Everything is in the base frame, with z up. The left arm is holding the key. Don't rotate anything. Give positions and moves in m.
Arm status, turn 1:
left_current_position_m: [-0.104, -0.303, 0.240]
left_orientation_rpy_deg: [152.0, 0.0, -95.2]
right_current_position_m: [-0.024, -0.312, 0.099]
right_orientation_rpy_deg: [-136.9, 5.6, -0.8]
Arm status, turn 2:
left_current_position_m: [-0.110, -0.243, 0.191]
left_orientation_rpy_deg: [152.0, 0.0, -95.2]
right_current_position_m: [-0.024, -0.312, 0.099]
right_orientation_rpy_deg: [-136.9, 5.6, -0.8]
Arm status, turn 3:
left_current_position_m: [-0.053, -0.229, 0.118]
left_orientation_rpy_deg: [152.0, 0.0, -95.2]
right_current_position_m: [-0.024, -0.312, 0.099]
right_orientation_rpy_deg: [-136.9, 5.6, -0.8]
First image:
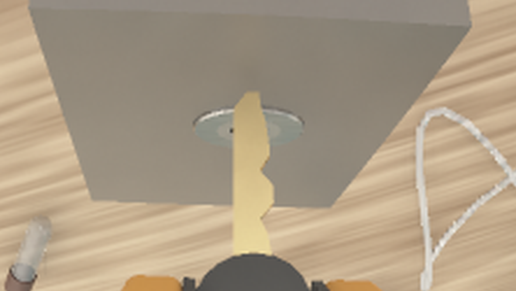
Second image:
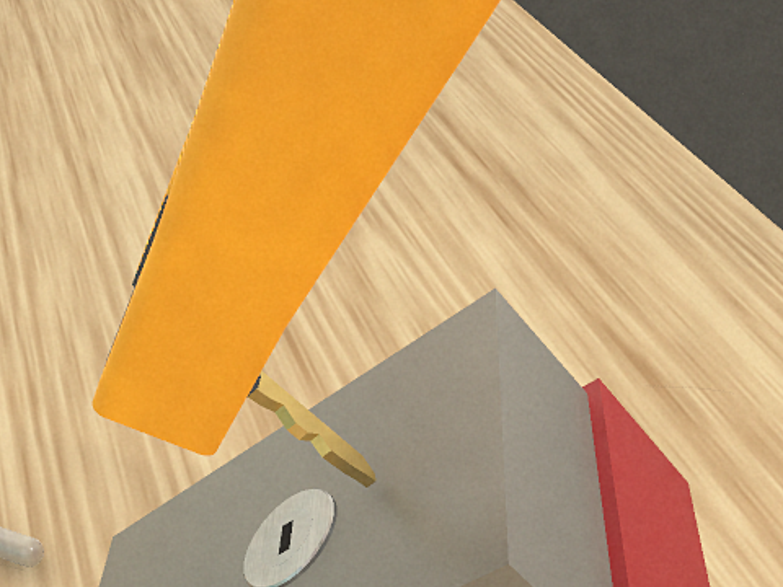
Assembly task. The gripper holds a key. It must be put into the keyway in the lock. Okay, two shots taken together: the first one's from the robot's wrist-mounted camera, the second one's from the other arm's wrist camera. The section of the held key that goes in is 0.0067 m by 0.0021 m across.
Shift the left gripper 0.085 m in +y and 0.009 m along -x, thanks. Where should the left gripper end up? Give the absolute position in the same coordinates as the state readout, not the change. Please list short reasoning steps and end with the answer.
Now at [-0.053, -0.229, 0.118]
Move by [-0.009, 0.085, 0.000]
x: -0.053 - 0.009 = -0.062
y: -0.229 + 0.085 = -0.144
z: 0.118 + 0.000 = 0.118
Answer: [-0.062, -0.144, 0.118]
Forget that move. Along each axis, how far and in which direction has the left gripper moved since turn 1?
[0.051, 0.074, -0.122]
